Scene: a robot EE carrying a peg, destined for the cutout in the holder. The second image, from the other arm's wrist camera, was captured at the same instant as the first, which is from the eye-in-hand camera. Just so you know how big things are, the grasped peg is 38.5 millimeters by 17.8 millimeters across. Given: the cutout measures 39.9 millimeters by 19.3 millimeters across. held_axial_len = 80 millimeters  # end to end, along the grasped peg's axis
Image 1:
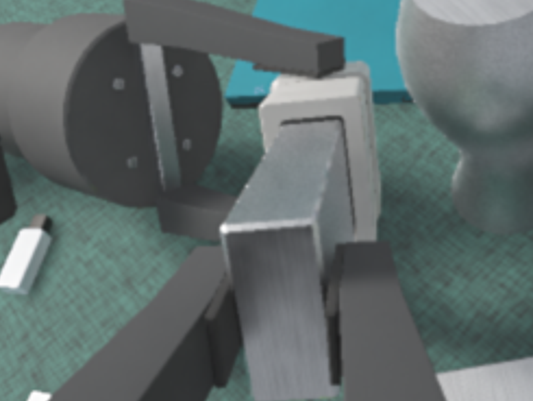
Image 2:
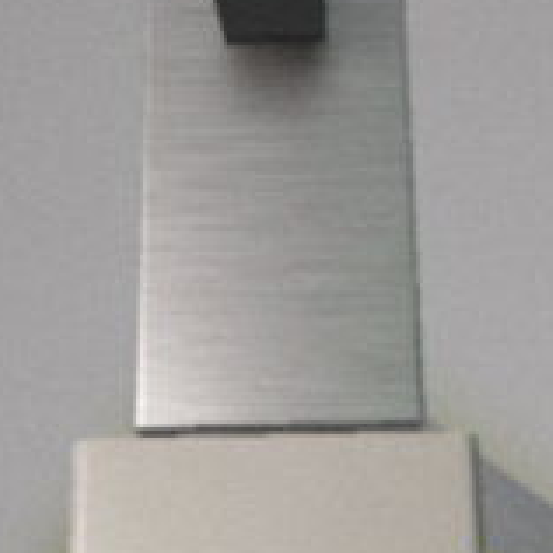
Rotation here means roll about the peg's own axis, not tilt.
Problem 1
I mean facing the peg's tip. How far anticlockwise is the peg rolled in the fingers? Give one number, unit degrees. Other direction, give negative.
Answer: -3
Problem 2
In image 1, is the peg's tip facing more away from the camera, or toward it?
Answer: Away
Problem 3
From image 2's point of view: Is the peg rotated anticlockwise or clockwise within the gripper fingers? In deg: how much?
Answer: Clockwise, 3 degrees
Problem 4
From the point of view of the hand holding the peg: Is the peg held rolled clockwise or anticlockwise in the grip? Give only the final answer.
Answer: Anticlockwise
